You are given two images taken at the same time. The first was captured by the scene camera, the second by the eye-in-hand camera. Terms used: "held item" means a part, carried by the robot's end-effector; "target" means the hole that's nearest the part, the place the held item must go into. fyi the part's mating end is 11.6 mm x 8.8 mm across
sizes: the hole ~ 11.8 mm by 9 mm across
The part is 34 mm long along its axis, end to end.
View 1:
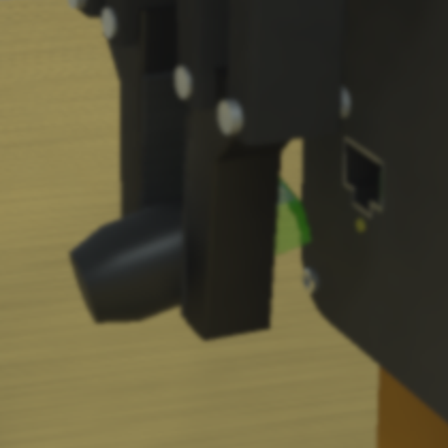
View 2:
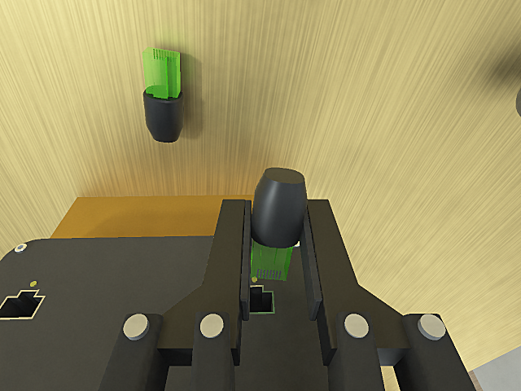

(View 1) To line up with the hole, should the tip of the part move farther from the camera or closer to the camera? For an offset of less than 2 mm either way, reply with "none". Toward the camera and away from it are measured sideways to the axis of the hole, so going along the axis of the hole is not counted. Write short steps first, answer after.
View 1: leading end at (295, 206), hole at (363, 173)
View 2: leading end at (267, 272), hole at (254, 302)
Let g be the gap along the axis, d the offset away from view 1's camera, and s the offset downward in view 1
s ≈ 3.3 mm
In view 1 it looks 11.0 mm out along the axis: 0.9 g + 0.43 d = 11.0
In view 2 it looks 4.4 mm across the axis (right is positive): 0.93 d - 0.38 s = 4.4
Solving: g = 9.3 mm, d = 6.1 mm
Final answer: Closer
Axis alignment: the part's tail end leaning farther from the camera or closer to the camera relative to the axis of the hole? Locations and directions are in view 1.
Farther
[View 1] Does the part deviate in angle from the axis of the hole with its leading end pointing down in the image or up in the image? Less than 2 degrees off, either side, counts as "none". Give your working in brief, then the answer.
Leading end at (295, 206)
30 mm back along its center line: (110, 277)
If it were straight, that would be at (111, 236)
The difference has a component of 40.6 px down in the image
At about 6.77 px/mm, that's 40.6 / 6.77 = 6.0 mm
Its tail end leans asin(6.0 / 30) = 12° that way, so its leading end points up in the image
Final answer: Up
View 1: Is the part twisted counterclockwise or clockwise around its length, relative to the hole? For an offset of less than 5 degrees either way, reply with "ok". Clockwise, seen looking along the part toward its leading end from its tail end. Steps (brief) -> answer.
Across its leading end, its midline runs from (288, 181) to (302, 230)
Matched to the hole, that would run from (288, 181) to (302, 231)
So it's rolled about 1° clockwise
Final answer: ok
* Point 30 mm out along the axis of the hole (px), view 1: (181, 202)
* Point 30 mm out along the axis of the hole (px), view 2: (253, 247)
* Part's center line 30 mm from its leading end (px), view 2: (281, 189)
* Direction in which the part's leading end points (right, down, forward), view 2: [-0.13, 0.89, 0.44]
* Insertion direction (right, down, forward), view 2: [0.00, 0.74, 0.67]
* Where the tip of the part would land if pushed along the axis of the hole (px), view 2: (266, 287)
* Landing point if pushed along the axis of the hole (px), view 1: (349, 197)
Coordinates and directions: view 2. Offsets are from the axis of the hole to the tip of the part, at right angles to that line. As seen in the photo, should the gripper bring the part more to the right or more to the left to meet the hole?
It should bring it more to the left.
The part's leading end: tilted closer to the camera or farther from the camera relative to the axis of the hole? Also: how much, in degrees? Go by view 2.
Closer, 16 degrees
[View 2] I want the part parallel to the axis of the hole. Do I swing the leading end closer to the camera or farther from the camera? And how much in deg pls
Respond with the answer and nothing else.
Farther, 16 degrees
